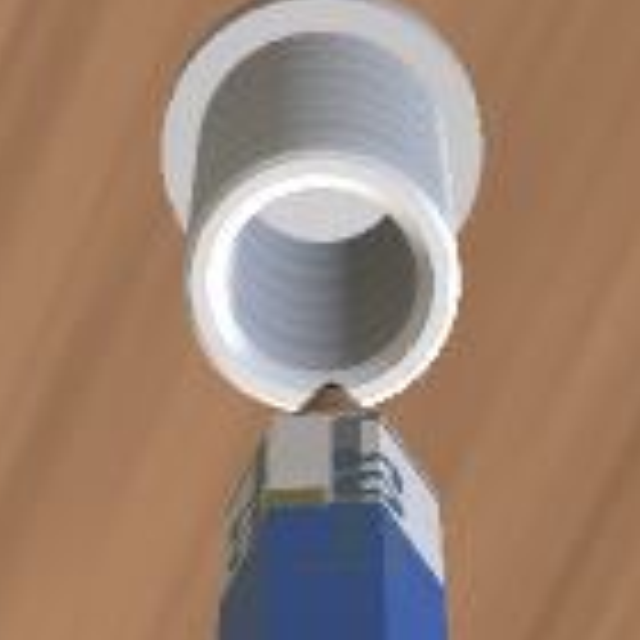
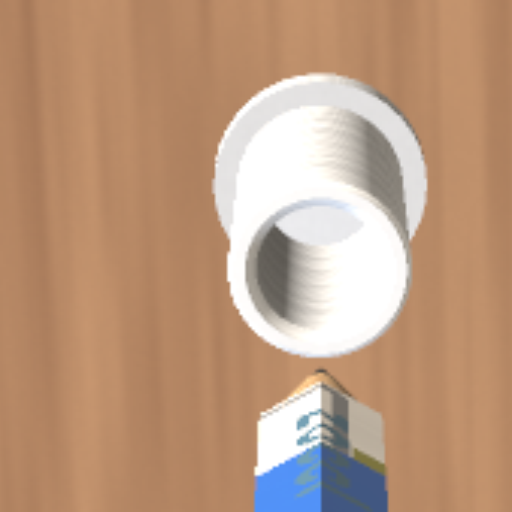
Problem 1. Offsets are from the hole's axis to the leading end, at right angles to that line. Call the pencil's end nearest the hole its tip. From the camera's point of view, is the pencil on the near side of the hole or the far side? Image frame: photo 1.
The near side.

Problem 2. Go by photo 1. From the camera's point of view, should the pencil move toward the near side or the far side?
Toward the far side.

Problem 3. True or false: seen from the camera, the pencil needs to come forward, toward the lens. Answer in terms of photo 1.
False
